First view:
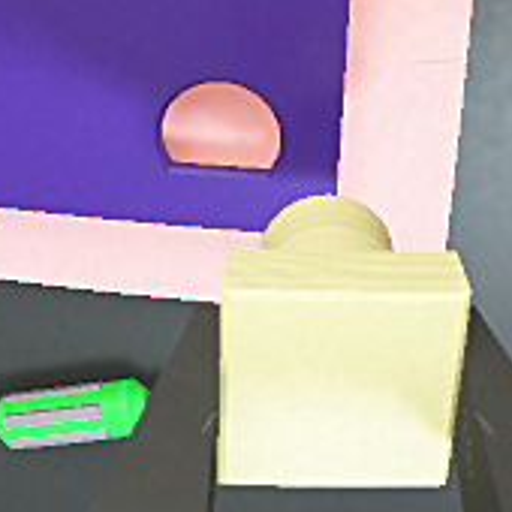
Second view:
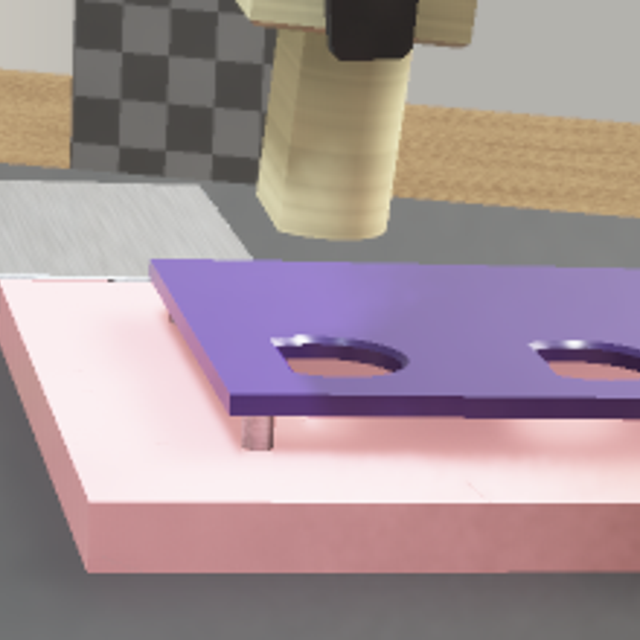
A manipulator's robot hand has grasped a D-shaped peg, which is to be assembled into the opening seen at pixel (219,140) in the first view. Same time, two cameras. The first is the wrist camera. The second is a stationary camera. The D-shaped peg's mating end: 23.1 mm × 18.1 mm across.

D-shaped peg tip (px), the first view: x=326, y=255
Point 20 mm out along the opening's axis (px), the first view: x=205, y=185
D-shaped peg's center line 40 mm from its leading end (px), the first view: x=338, y=378
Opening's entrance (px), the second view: x=329, y=356
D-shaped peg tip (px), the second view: x=310, y=216
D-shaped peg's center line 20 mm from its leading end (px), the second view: x=328, y=85
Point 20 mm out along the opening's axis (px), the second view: x=336, y=232
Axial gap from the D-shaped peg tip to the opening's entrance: 27.2 mm
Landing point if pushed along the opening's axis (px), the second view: x=301, y=392
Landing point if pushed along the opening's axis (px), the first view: x=330, y=187

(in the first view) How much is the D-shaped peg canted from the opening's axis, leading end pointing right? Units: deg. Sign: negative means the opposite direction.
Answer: -4

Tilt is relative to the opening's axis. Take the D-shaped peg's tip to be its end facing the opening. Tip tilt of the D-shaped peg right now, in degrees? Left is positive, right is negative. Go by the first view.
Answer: +4°

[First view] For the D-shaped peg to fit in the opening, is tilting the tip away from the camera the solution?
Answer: No

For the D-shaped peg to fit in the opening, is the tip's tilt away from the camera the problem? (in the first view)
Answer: Yes

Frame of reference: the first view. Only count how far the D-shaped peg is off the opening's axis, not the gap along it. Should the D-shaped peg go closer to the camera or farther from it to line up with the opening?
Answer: Closer

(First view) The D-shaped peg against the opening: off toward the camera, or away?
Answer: away

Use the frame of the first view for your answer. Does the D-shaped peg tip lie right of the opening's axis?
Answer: Yes

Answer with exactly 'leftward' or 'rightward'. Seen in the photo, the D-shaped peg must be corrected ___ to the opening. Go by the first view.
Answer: leftward

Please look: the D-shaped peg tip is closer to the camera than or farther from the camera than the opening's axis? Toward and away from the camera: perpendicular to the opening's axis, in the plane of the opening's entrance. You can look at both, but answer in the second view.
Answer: Closer

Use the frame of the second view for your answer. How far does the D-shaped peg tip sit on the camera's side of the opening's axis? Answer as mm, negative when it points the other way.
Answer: 23.4
